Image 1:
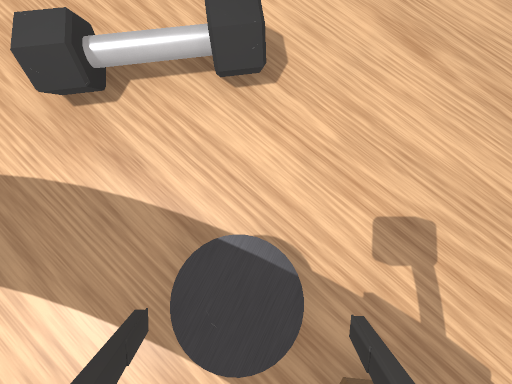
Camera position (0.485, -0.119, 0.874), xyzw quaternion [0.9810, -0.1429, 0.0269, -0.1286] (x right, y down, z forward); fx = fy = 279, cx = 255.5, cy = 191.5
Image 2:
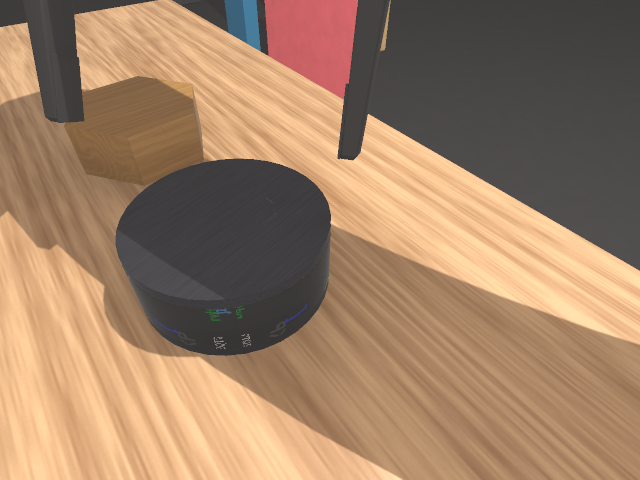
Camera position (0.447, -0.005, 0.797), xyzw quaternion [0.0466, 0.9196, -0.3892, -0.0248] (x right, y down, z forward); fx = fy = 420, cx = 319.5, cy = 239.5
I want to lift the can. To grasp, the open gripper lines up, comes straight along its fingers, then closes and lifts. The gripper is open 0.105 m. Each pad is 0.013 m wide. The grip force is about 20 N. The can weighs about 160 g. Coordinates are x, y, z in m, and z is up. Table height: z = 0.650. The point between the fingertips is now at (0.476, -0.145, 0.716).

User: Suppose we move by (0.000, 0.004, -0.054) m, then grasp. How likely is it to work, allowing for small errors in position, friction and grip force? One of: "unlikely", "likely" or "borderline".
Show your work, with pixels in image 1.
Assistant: Open fingertips: (174, 300) and (321, 304)
Their height above the table: 0.012 m
Way in: clear.
The fingers overlap it by 0.029 m from their tips.
Width at the pads: 0.084 m
Once gripped, the pads press on it head-on.
Weight: about 160 g
Center of mass: (238, 298)
The pads can hold that.
Answer: likely

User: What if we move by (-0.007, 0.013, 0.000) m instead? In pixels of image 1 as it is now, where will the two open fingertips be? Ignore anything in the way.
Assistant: (131, 297) and (329, 303)

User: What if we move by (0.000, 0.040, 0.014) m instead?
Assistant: (122, 241) and (330, 248)
